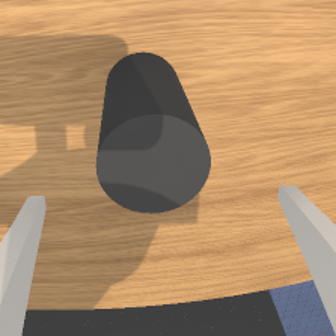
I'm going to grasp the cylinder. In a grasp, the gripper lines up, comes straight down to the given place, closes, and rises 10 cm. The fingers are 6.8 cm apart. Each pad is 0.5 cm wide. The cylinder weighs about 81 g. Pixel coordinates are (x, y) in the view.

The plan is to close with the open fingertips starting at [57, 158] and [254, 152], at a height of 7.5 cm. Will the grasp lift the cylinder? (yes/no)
yes
